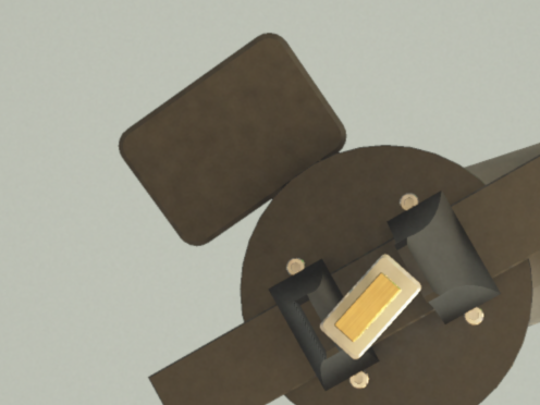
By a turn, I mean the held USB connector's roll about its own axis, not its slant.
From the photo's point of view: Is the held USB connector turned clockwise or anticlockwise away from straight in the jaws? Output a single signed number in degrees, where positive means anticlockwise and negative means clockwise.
19
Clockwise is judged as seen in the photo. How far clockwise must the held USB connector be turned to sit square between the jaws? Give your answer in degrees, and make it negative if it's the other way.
19
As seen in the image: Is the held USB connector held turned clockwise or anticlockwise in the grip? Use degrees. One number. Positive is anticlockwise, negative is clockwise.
19
